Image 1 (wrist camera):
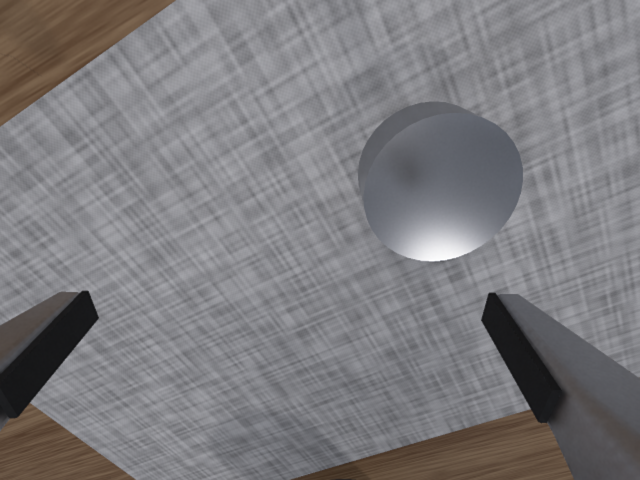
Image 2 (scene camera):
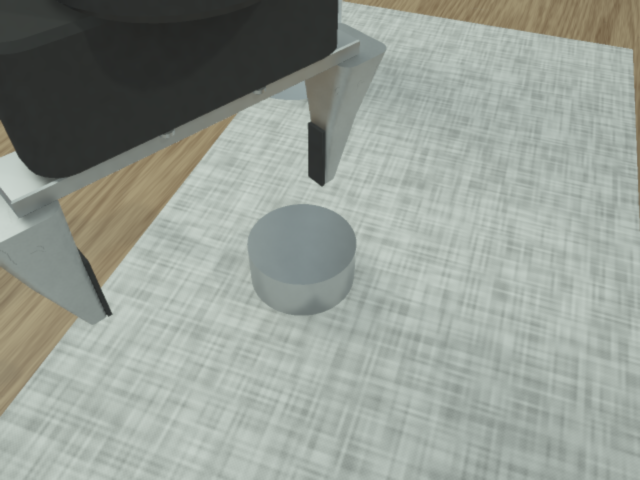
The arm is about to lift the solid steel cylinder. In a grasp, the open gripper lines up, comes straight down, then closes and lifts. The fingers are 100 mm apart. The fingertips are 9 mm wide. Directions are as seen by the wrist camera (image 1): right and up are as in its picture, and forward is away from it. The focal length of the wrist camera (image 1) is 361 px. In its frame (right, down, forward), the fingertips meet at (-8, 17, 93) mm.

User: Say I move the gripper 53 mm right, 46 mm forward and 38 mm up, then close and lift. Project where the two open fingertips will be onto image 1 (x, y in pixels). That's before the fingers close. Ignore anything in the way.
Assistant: (306, 185) and (567, 186)

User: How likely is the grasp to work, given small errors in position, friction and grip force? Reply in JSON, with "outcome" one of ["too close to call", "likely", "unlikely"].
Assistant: {"outcome": "likely"}
